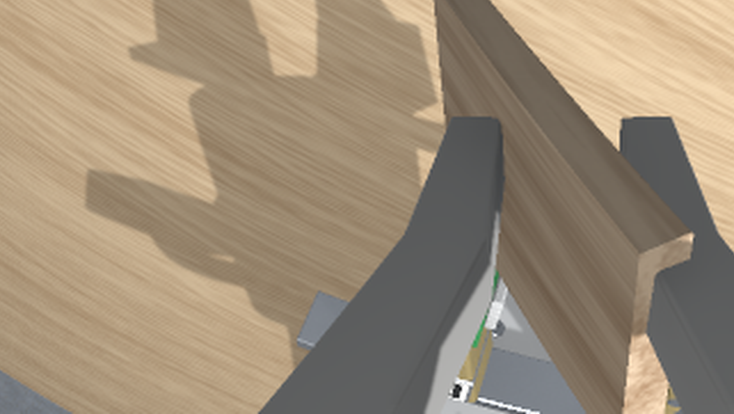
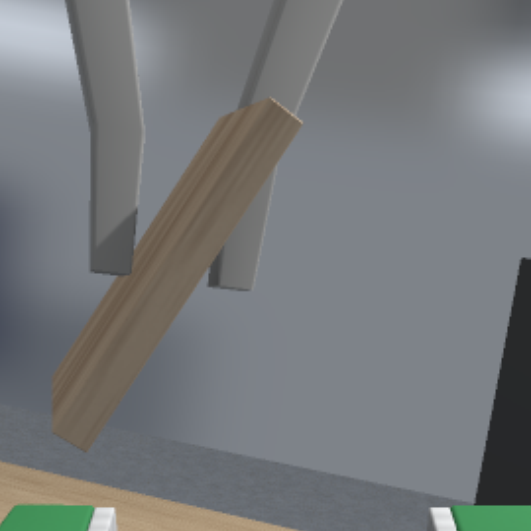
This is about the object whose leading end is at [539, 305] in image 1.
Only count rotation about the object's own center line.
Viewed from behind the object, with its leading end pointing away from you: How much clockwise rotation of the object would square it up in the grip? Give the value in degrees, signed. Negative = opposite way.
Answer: 27
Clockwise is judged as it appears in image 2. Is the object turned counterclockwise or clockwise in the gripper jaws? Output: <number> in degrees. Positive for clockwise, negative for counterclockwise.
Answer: 27
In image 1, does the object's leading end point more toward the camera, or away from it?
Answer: Away
